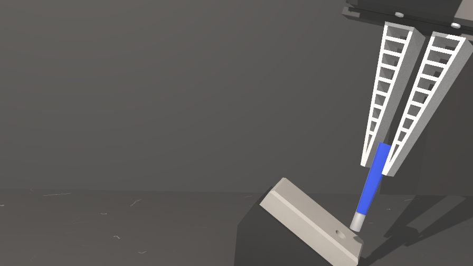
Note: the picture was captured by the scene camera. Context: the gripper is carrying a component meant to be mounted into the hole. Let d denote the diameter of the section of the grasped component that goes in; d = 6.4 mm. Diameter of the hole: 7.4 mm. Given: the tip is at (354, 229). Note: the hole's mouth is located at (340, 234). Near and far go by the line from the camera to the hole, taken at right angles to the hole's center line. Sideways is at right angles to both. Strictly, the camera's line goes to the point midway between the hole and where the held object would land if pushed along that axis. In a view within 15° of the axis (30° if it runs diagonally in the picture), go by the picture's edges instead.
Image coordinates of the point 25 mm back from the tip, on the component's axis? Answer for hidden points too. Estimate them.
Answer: (368, 192)
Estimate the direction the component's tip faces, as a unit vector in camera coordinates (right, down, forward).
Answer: [-0.33, 0.94, 0.10]
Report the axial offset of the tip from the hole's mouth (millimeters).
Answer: 8.7 mm
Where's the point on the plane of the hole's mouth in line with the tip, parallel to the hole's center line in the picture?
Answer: (345, 239)
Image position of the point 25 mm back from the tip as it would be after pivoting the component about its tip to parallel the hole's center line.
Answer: (380, 201)
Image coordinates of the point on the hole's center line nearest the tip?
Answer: (349, 225)
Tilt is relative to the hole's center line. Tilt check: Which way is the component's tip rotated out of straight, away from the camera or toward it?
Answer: The tip is rotated 9° toward the camera.
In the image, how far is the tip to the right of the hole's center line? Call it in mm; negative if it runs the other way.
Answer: 4.3
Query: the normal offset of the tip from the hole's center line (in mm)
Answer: 4.3 mm
